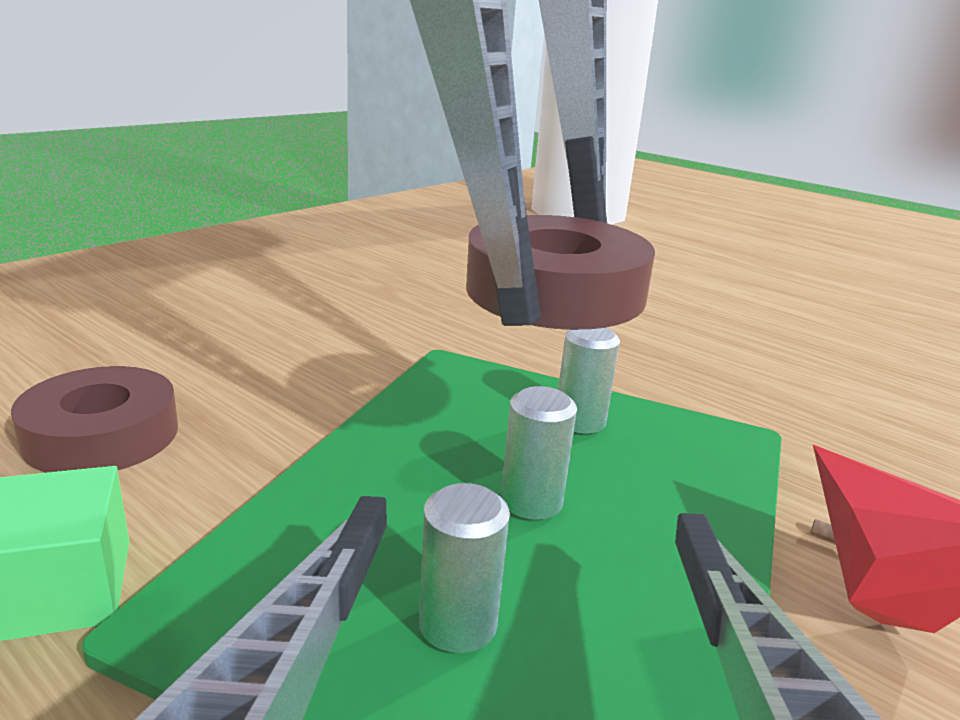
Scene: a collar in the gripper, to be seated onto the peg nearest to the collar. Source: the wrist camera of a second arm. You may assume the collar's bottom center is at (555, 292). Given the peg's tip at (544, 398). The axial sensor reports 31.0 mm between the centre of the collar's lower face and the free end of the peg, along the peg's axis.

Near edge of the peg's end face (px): (542, 411)
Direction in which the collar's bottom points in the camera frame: [-0.05, 0.89, 0.45]
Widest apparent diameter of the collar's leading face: 180 px
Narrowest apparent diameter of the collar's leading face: 66 px
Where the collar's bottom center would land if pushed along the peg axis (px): (543, 389)
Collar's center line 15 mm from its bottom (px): (560, 241)
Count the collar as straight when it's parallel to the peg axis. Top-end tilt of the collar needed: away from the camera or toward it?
The top end needs tilting 2° away from the camera.
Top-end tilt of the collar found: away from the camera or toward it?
The top end is tilted 2° toward the camera.
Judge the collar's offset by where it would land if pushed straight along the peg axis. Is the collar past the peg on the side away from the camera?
Yes
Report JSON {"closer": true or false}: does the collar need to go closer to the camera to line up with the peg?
{"closer": true}
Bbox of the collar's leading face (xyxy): [466, 262, 645, 330]
